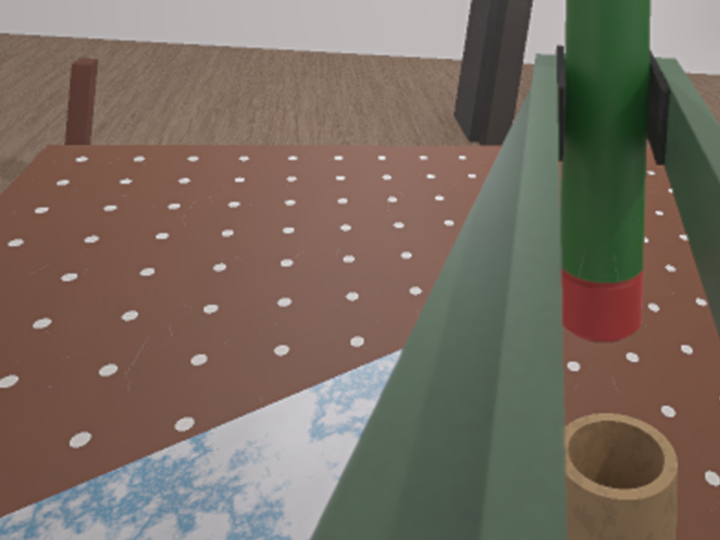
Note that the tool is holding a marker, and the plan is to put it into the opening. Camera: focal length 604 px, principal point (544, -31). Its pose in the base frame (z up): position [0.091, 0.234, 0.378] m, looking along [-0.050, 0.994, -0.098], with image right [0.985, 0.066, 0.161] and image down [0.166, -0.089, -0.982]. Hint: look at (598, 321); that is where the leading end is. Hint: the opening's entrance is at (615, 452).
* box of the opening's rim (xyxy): [567, 420, 664, 489]
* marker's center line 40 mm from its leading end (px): (606, 61)
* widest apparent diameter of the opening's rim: 98 px
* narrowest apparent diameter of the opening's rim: 66 px
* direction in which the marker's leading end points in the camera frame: [-0.03, 1.00, -0.01]
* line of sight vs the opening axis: 57 deg
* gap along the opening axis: 20 mm
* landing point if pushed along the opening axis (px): (594, 458)
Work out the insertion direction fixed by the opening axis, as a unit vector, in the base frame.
[0.13, -0.18, -0.98]
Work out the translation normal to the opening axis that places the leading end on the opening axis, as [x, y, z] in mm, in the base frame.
[3.3, 1.8, 0.1]
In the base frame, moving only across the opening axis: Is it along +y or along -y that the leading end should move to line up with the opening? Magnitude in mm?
+y, 2 mm
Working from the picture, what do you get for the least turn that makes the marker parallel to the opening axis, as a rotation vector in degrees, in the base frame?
[-5, 0, -1]
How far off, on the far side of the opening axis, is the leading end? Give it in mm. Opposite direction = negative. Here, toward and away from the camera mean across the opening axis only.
-2
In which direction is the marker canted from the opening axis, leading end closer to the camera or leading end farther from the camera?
farther
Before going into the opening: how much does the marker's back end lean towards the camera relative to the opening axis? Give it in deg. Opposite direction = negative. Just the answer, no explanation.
+5
